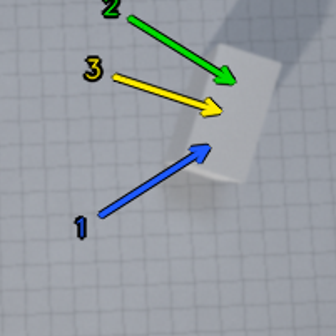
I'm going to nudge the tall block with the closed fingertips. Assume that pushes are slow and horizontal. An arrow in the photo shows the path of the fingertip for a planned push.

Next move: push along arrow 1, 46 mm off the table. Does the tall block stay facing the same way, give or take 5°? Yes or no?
No
